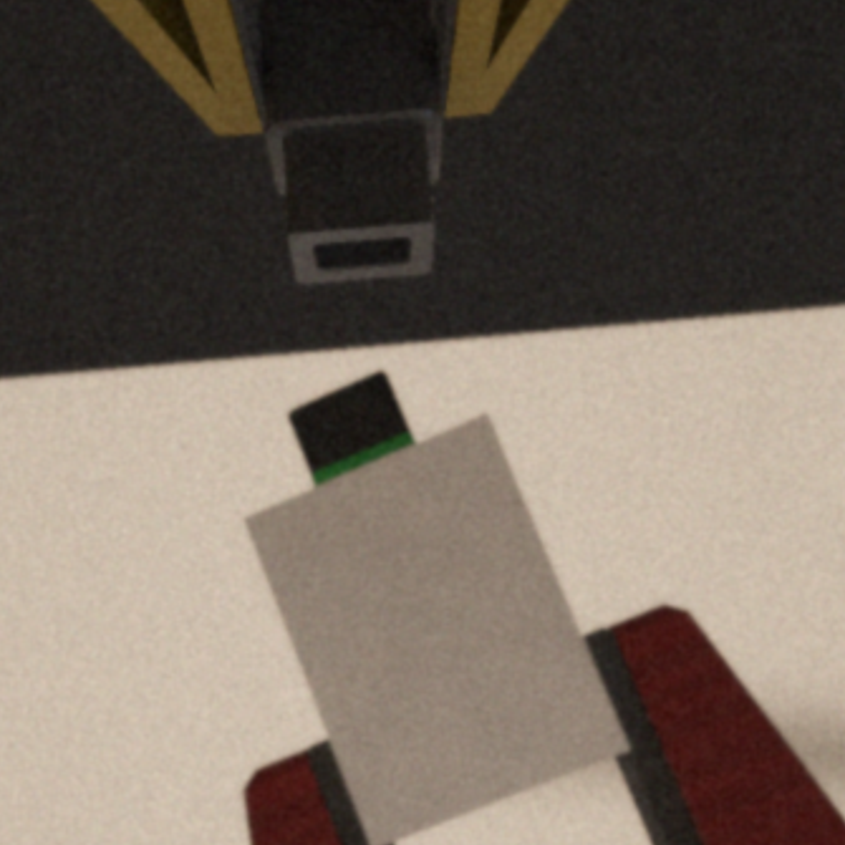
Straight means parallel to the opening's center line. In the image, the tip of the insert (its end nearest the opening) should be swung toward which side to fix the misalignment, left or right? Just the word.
right

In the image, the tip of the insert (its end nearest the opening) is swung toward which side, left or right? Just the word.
left

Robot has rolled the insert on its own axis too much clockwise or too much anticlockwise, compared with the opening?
anticlockwise

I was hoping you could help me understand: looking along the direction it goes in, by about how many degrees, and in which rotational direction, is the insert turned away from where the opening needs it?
6° counterclockwise

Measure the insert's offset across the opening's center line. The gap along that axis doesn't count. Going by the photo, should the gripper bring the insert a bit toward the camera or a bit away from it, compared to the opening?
A bit away from the camera, 12.8 mm.

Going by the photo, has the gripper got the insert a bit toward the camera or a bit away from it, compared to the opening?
A bit toward the camera, 12.8 mm.

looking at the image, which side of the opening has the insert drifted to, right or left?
left
